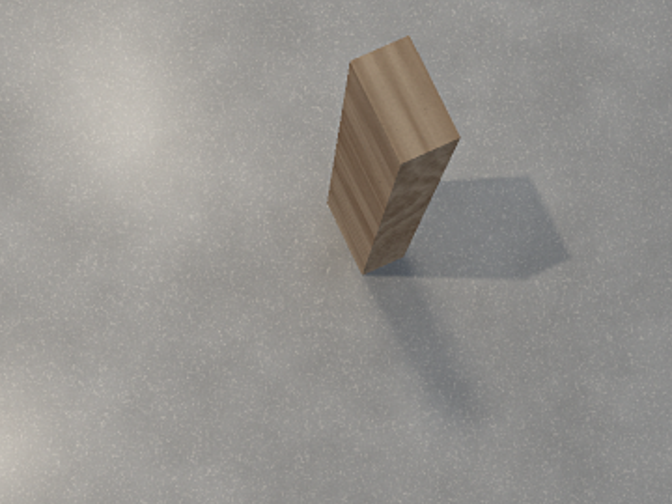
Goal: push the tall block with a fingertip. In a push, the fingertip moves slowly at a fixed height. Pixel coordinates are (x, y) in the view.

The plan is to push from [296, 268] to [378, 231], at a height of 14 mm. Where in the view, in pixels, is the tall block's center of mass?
[381, 176]

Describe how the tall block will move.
It slides, and turns counterclockwise by about 40° (seen from above).
